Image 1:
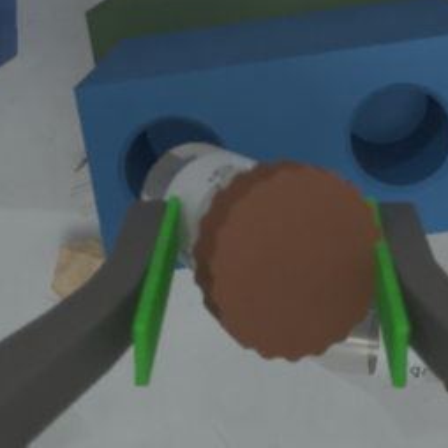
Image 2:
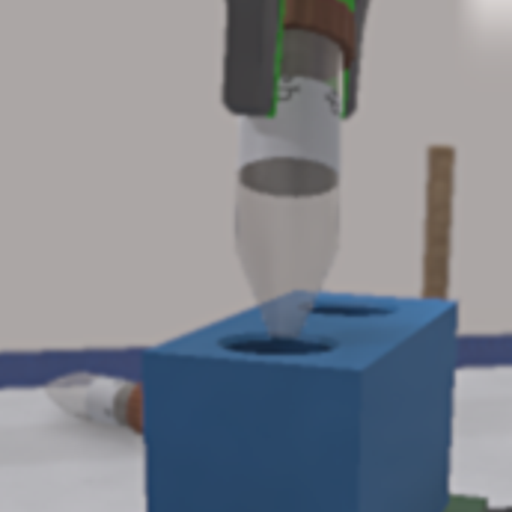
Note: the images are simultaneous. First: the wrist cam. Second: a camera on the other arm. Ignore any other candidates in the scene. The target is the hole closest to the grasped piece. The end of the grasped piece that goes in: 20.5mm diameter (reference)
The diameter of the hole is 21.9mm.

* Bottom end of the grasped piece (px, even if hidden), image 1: (169, 180)
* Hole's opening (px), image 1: (174, 171)
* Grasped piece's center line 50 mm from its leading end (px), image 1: (254, 234)
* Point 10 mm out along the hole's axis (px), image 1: (168, 189)
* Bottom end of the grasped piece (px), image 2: (283, 338)
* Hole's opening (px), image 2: (278, 343)
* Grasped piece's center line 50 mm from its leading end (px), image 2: (290, 98)
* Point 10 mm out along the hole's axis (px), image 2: (279, 292)
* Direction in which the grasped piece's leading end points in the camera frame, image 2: [-0.02, 0.99, -0.15]
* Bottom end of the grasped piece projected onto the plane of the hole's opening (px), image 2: (283, 344)
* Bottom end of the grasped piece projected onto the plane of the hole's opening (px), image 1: (170, 178)
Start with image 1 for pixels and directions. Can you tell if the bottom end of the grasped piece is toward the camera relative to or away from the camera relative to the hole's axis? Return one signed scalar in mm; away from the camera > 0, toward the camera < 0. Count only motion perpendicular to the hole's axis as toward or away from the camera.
+1.9
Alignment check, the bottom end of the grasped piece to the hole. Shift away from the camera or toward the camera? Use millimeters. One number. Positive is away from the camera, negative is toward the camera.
-1.9
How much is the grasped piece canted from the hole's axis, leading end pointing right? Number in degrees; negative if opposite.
-18
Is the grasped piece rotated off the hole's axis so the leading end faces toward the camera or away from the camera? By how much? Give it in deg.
Away, 18 degrees
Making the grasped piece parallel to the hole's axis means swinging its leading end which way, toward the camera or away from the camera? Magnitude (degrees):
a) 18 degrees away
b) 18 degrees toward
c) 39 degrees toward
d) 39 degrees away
b
